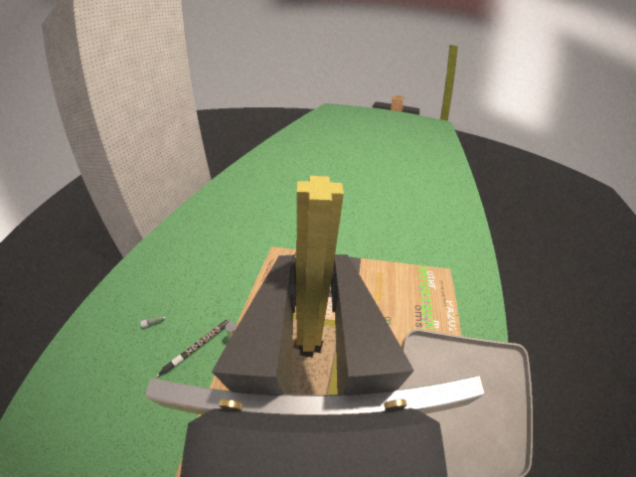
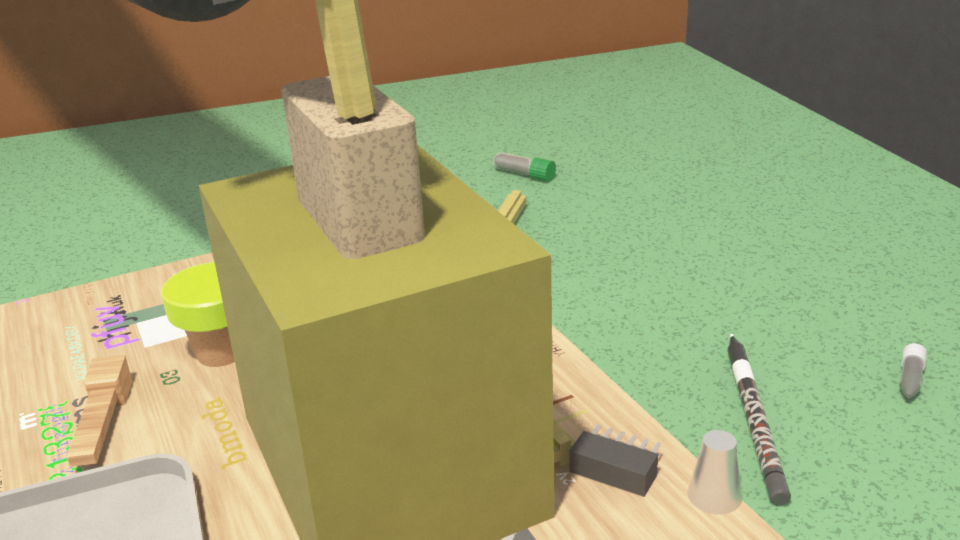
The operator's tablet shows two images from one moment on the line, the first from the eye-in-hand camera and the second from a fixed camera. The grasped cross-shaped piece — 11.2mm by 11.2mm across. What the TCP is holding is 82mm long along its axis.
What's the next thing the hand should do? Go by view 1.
Tilt the grasped cross-shaped piece's upper end 3.7° left, pivoting on its leading end. Roll it 12.4° clockwise, as seen from its upper end. Shift the grasped cross-shaped piece 0.1 cm to the near side. Then guide it straight in.
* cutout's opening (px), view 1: (308, 344)
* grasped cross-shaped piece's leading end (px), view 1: (308, 340)
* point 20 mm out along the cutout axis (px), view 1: (306, 323)
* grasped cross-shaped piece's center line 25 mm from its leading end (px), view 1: (310, 313)
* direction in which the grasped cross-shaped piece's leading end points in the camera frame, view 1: [-0.04, 0.73, 0.68]
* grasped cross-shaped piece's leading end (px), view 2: (357, 111)
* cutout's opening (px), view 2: (356, 116)
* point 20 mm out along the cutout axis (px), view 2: (349, 53)
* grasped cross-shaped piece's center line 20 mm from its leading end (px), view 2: (345, 49)
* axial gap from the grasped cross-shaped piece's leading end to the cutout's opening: 0.2 cm
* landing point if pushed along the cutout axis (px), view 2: (357, 116)
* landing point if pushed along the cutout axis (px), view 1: (308, 342)
